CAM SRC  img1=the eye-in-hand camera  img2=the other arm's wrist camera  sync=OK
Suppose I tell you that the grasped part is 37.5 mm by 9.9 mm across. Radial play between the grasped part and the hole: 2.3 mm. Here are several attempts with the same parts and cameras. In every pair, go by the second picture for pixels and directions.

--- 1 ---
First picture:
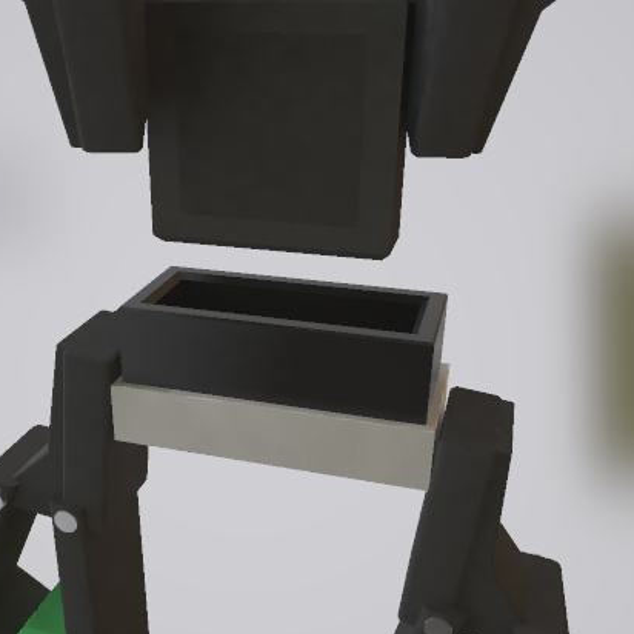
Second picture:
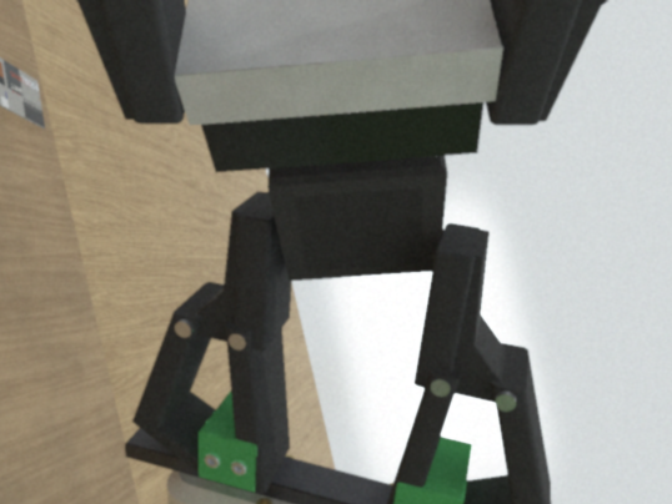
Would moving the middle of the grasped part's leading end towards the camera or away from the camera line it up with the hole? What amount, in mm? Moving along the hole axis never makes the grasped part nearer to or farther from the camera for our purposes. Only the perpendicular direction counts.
0.2 mm away
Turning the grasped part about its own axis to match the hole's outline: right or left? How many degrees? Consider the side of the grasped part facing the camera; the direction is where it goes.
0°
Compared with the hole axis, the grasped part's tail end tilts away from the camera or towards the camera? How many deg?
0°
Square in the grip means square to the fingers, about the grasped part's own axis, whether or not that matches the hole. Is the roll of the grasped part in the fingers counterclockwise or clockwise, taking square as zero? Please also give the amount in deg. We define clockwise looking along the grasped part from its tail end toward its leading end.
17° clockwise
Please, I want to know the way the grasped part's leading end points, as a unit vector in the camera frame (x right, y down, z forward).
[-0.10, -0.57, -0.82]
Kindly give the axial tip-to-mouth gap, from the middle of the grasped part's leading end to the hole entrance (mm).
9.2

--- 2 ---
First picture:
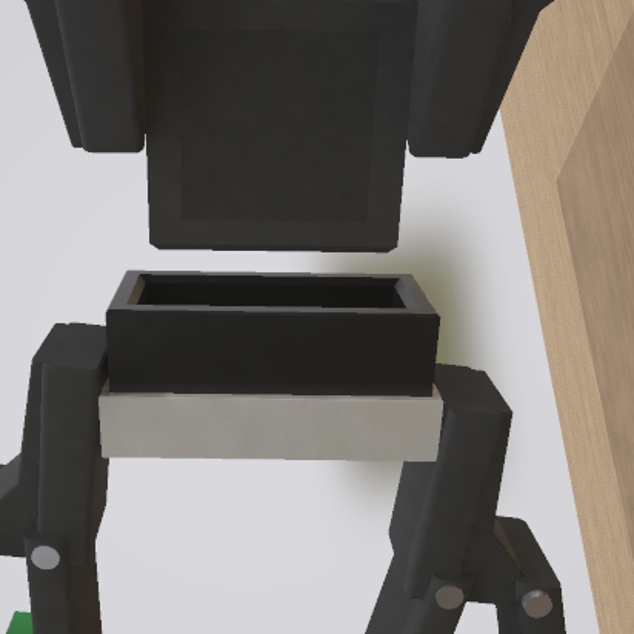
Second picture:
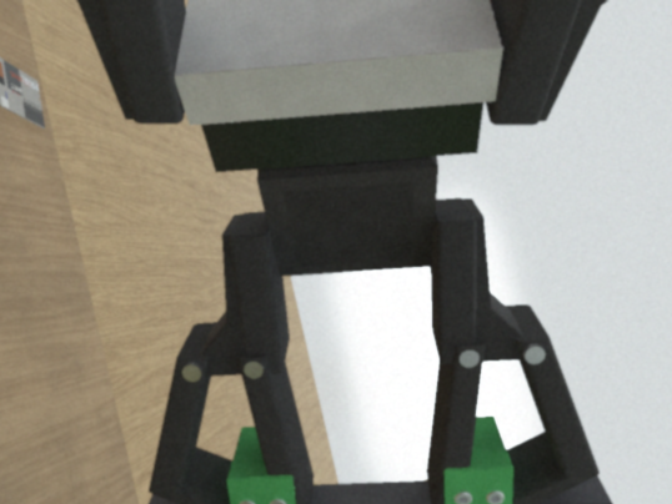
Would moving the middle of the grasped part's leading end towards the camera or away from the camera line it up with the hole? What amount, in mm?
0.0 mm
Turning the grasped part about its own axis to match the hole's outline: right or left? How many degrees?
0°
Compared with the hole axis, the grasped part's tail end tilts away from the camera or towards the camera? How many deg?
0°
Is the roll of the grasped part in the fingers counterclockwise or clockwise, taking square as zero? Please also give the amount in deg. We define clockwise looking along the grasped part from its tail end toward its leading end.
0°
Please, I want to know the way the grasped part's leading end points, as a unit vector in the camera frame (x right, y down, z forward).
[-0.09, -0.57, -0.82]
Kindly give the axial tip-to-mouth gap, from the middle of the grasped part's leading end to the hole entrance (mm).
7.4

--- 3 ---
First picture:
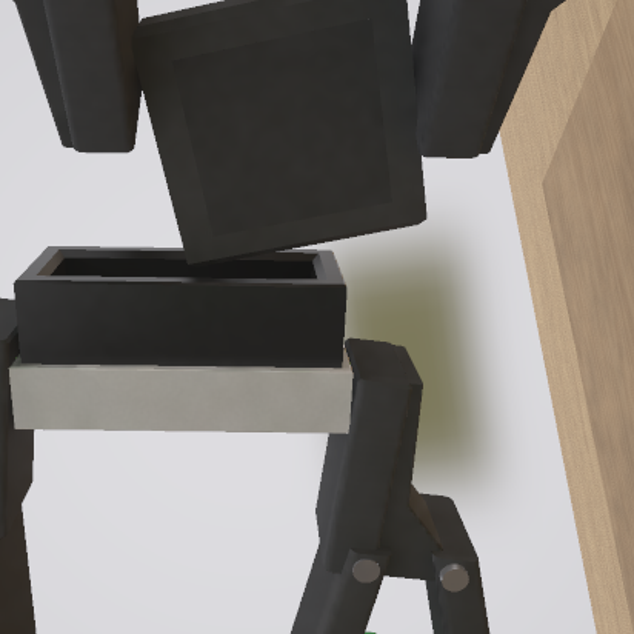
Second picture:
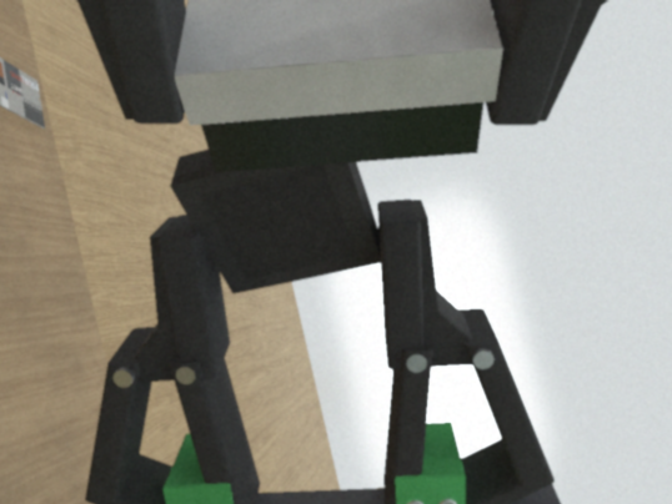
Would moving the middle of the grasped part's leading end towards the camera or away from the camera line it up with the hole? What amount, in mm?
3.1 mm towards
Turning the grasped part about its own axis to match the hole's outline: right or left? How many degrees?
0°
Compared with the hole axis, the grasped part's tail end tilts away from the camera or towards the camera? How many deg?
11° towards
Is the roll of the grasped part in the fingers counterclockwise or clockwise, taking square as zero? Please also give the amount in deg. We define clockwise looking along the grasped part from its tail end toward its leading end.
1° counterclockwise
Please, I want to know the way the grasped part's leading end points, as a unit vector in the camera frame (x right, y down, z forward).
[-0.30, -0.67, -0.68]
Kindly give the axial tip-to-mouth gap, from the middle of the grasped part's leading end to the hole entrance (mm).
4.4

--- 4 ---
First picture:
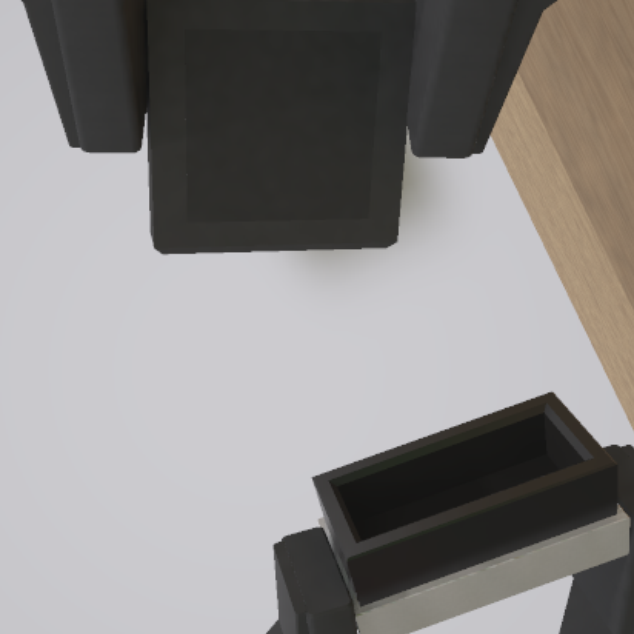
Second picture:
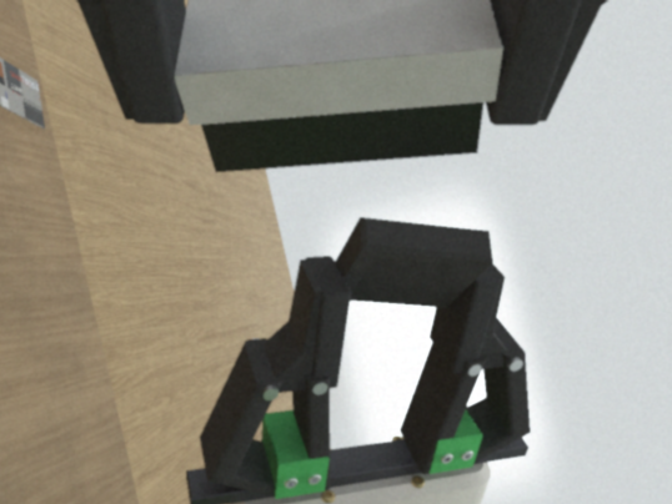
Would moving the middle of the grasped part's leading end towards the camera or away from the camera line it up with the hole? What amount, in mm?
12.0 mm towards
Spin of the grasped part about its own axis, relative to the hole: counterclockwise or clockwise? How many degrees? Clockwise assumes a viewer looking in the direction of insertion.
1° clockwise
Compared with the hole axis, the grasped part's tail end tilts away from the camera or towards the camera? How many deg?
11° away
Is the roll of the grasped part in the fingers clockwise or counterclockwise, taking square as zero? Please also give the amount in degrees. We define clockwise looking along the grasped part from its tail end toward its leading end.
9° counterclockwise
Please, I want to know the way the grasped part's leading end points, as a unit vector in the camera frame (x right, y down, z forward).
[0.23, -0.38, -0.89]
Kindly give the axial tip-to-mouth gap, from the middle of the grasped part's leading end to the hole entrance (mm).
50.2

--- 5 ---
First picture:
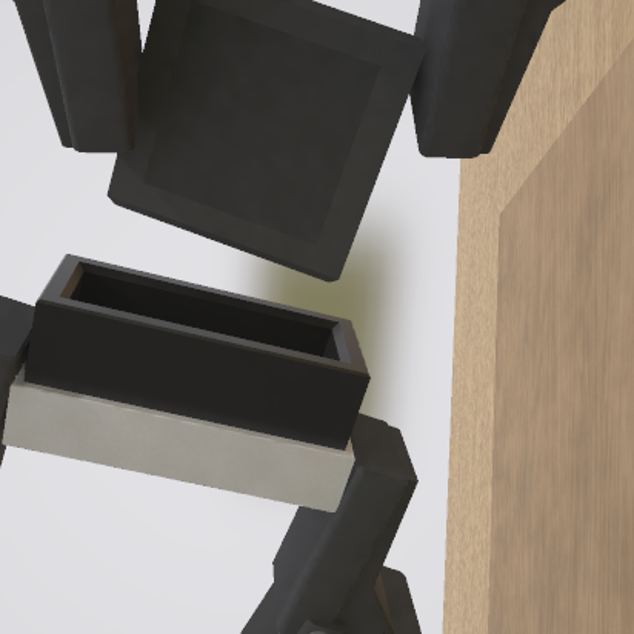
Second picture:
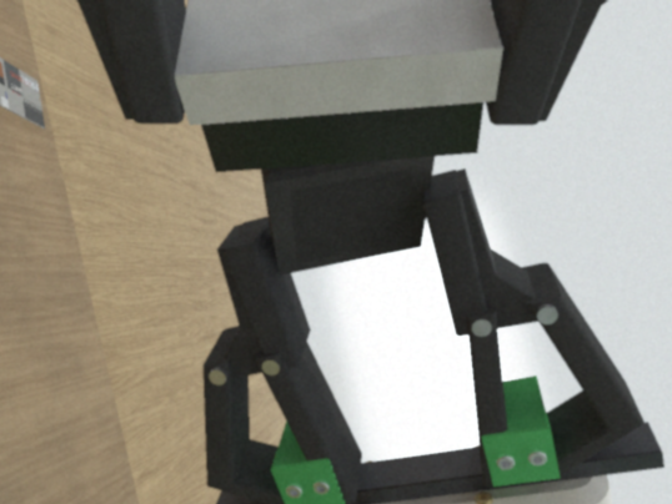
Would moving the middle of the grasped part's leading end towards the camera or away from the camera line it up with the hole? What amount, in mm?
4.9 mm towards
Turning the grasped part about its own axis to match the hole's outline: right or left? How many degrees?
12° left
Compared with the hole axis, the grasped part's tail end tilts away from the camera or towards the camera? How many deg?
2° away
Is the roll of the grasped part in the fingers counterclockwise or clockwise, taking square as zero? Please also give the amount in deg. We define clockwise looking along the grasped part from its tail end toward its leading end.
11° clockwise
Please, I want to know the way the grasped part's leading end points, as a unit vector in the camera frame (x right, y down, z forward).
[-0.03, -0.55, -0.84]
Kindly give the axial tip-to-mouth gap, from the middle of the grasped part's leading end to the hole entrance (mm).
10.5
